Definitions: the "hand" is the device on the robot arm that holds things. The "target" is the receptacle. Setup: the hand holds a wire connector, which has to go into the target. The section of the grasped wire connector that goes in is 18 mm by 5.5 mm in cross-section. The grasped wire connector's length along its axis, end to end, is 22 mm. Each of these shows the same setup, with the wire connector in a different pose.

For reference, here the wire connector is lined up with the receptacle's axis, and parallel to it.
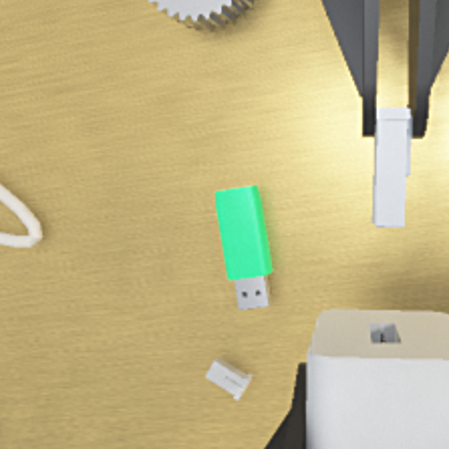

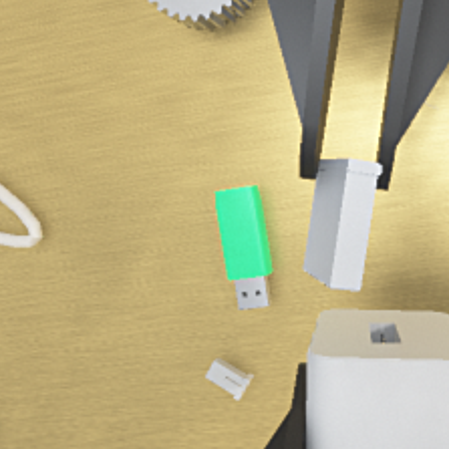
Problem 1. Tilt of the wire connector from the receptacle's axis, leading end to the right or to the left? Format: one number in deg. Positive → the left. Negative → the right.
7

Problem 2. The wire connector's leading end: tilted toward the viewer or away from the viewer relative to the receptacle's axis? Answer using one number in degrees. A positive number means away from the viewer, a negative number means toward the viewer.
1

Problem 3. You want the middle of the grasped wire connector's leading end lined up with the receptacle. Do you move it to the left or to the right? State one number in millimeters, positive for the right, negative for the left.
10.8

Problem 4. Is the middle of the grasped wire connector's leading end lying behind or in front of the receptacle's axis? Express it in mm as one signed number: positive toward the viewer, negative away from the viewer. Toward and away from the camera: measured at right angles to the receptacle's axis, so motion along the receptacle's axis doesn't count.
11.0

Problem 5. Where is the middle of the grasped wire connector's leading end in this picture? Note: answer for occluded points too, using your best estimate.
(329, 280)

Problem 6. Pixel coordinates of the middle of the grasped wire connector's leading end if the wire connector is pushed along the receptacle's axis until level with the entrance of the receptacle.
(328, 344)

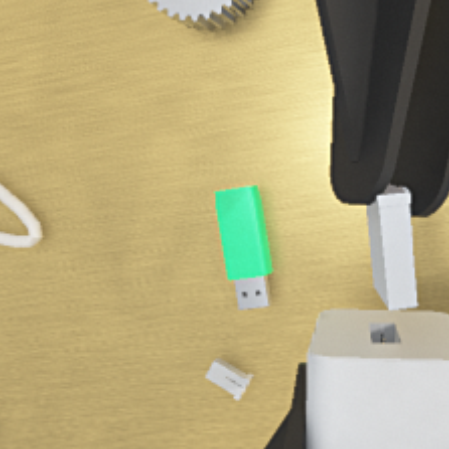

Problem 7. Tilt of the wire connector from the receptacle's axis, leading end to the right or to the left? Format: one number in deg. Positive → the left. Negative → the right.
-7

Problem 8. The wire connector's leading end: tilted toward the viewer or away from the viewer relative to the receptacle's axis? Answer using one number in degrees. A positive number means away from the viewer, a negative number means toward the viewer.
7

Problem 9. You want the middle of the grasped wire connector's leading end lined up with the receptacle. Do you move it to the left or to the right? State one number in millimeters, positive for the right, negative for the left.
-1.9

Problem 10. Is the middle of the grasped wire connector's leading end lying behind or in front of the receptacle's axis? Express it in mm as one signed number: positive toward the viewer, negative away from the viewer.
-0.6

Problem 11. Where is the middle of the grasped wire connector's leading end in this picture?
(394, 296)

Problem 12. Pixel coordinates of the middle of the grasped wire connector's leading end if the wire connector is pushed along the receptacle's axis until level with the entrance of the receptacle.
(393, 332)

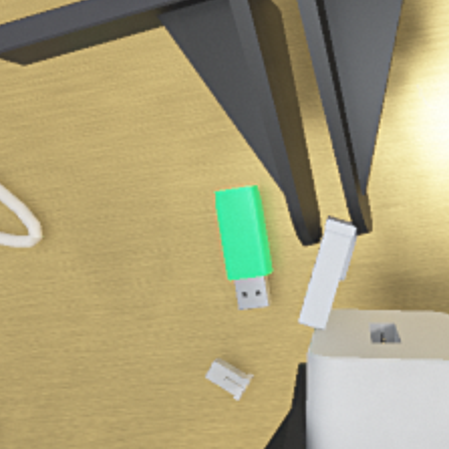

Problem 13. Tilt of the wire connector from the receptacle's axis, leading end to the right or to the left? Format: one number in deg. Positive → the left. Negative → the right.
15

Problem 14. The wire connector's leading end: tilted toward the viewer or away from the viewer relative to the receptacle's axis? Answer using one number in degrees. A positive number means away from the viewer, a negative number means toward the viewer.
0

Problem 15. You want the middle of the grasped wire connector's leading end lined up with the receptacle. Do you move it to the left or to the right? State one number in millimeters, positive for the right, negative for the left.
15.1

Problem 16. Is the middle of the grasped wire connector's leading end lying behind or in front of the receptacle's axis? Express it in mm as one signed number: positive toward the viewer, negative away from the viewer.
-8.9

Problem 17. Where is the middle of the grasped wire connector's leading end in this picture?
(312, 317)

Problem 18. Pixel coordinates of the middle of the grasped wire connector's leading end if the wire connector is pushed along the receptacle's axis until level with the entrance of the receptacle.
(312, 321)
